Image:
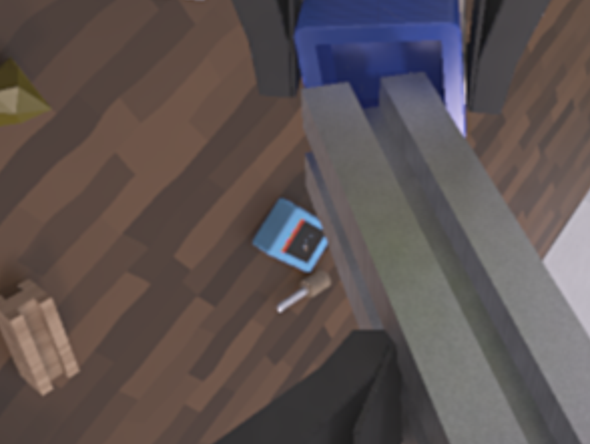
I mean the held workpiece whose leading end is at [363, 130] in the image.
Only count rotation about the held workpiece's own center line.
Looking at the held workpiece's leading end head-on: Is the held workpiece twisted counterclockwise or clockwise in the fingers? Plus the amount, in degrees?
counterclockwise, 8°

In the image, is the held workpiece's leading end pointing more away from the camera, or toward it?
away

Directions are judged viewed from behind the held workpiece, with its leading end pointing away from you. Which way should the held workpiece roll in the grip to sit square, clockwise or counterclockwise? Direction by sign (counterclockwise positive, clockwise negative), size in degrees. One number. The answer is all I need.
+8

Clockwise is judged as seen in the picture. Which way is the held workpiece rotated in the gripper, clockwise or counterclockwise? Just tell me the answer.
clockwise
